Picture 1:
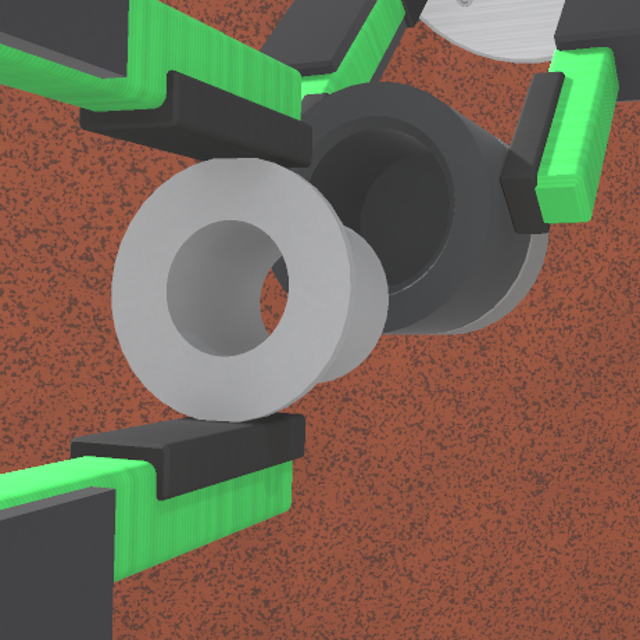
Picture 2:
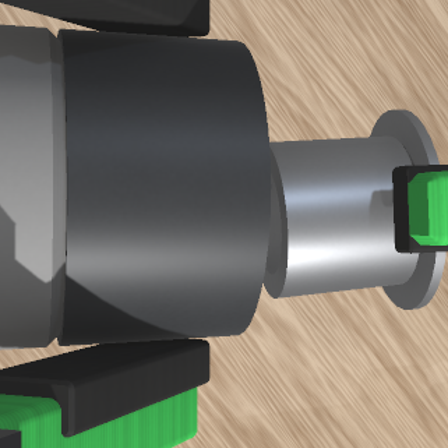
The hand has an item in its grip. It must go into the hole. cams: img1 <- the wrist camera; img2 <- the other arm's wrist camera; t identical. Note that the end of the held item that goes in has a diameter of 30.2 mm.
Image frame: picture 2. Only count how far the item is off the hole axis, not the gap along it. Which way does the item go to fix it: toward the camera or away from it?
Toward the camera, 18.7 mm.
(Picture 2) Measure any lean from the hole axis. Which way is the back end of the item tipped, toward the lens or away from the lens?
Toward the lens
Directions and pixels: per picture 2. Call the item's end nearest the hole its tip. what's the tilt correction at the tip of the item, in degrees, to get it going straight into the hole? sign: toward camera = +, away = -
+2°
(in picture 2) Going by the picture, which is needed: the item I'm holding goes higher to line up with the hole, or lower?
higher
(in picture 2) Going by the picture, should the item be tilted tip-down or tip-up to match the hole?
tip-up
